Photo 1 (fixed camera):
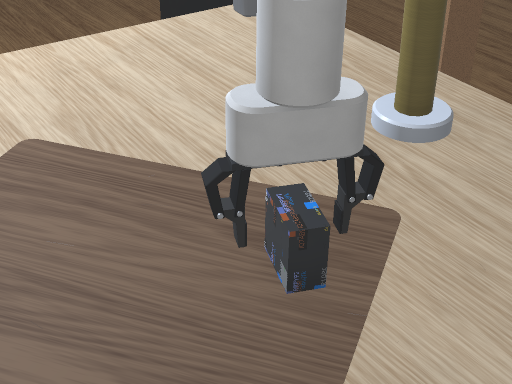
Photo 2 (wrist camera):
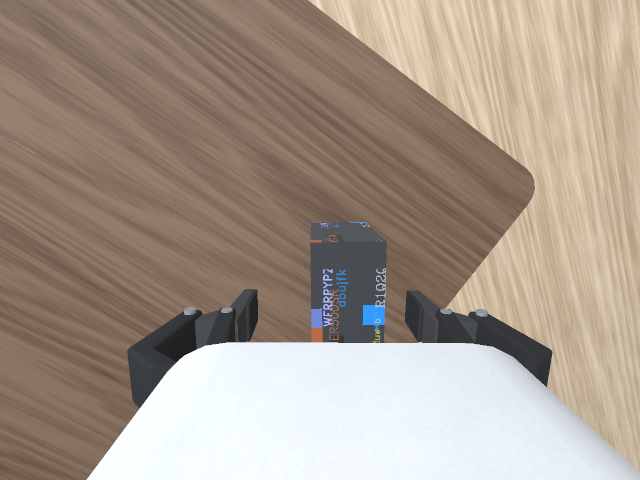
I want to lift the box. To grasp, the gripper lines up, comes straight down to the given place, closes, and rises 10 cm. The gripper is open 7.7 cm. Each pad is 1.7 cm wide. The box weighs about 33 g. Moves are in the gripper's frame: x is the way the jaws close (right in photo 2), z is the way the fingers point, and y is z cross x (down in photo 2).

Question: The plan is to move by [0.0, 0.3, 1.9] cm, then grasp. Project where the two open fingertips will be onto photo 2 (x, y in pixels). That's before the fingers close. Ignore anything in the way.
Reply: [263, 297] and [395, 298]

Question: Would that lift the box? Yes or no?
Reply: Yes
